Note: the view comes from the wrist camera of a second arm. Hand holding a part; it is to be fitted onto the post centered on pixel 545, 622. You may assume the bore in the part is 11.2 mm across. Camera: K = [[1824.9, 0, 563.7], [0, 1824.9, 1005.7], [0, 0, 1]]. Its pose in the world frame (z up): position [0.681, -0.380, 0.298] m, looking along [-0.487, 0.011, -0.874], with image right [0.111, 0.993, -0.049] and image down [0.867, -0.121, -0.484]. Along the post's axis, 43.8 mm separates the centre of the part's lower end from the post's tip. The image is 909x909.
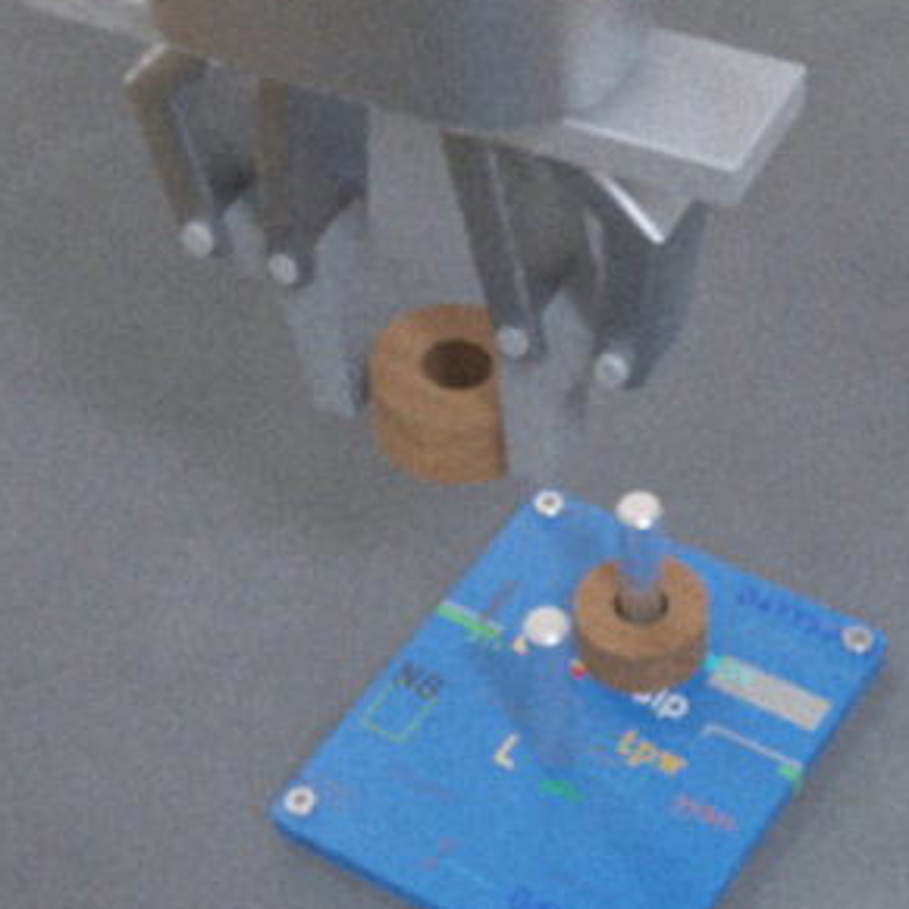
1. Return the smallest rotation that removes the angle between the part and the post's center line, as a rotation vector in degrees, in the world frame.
[6, -1, 0]
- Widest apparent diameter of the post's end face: 37 px
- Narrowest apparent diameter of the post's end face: 29 px
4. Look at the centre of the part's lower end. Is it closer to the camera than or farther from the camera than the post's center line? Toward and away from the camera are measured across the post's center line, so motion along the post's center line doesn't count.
Farther
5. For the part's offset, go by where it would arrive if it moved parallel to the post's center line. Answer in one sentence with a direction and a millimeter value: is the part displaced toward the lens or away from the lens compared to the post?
It is displaced 4.9 mm away from the lens.
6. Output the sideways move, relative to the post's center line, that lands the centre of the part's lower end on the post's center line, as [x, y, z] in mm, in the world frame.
[5.0, 11.3, 0.0]
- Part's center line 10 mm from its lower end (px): [456, 374]
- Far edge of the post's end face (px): [544, 607]
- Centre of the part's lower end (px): [456, 423]
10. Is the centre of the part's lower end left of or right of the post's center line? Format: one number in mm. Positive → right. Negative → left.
-11.4
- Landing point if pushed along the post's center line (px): [480, 608]
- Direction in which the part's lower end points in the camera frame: [-0.06, 0.48, 0.88]
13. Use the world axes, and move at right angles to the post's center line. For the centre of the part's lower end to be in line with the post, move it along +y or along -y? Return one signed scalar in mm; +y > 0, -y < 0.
11.3
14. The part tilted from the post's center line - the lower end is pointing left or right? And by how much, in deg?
Left, 6.1 deg
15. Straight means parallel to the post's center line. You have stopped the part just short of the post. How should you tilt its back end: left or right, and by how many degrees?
Left, 6.1°
